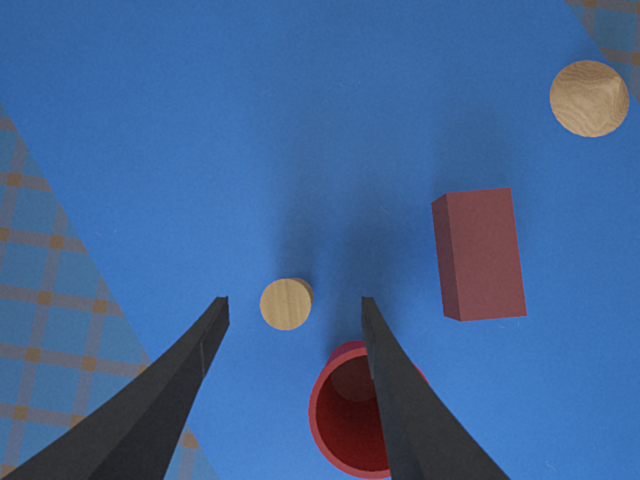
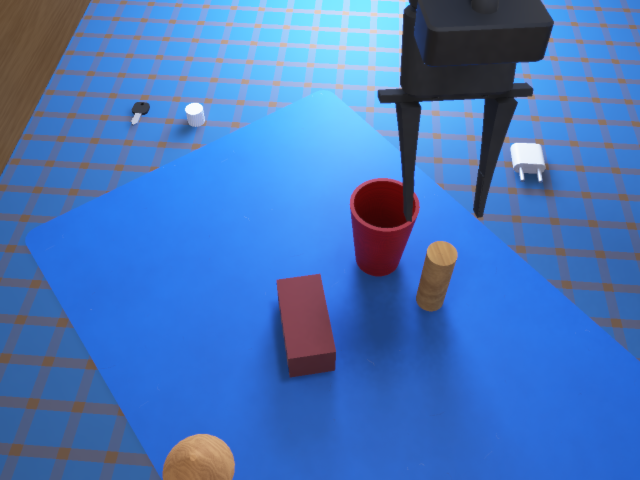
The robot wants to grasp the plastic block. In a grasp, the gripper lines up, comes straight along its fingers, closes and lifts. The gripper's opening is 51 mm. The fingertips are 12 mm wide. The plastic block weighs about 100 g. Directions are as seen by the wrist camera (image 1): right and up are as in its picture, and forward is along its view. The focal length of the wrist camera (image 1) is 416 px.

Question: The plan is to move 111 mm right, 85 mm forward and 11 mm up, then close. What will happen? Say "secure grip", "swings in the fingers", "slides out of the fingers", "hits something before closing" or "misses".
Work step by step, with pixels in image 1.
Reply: Open fingertips: (448, 266) and (534, 266)
Their height above the table: 42 mm
Way in: clear.
Between the pads: nothing. They close 5 mm short of it.
Answer: misses
